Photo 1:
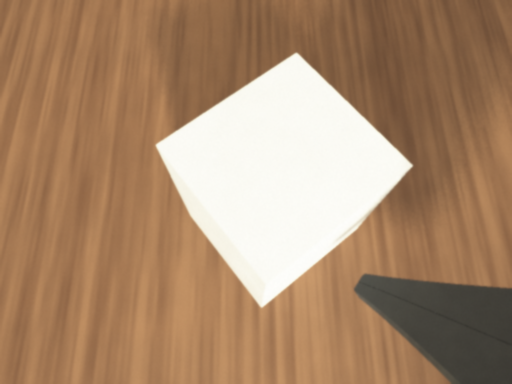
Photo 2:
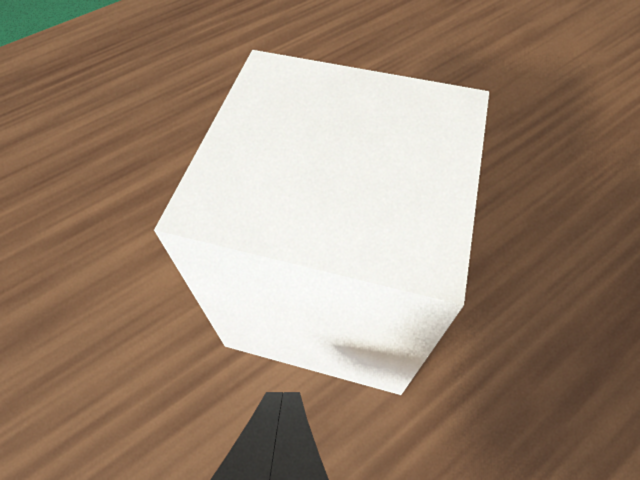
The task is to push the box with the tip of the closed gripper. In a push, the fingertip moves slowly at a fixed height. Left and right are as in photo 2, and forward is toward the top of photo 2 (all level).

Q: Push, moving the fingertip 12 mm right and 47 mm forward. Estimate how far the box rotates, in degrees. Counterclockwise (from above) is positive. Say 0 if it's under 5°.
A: 0

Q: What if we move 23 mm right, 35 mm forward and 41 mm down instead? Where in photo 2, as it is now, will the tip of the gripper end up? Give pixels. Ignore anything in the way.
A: (357, 324)
